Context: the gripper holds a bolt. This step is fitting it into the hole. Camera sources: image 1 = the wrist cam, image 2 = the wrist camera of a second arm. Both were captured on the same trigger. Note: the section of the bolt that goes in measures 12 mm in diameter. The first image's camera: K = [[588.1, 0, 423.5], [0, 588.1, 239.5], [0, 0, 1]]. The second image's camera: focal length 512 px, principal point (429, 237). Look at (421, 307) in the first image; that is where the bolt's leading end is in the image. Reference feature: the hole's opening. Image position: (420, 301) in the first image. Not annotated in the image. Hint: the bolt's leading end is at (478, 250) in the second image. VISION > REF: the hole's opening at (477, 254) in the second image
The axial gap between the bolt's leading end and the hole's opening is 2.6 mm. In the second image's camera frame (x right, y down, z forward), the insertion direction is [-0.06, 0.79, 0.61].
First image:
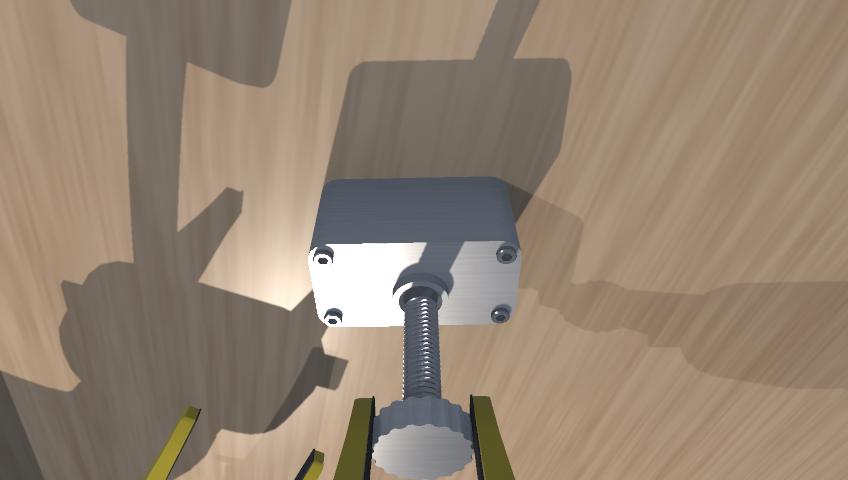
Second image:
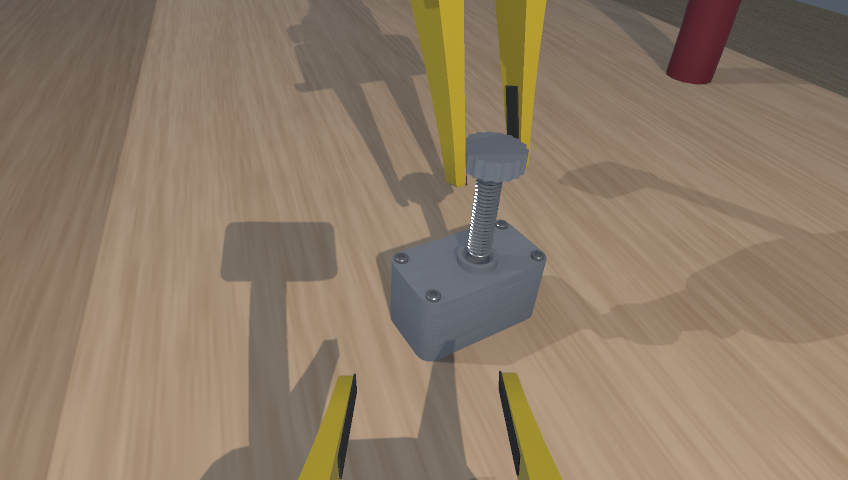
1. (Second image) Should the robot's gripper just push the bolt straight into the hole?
Yes. It's lined up and straight, so slide it straight in.
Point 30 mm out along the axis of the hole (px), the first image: (421, 370)
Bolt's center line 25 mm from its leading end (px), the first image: (421, 364)
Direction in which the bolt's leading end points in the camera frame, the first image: [-0.01, -0.63, 0.77]
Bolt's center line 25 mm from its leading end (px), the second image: (485, 207)
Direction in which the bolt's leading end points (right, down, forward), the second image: [-0.06, 0.79, 0.61]
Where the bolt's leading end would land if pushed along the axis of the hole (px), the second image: (478, 254)
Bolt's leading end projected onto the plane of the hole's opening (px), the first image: (421, 302)
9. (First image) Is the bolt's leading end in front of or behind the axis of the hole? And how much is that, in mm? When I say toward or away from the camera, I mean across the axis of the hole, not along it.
0.1 mm behind
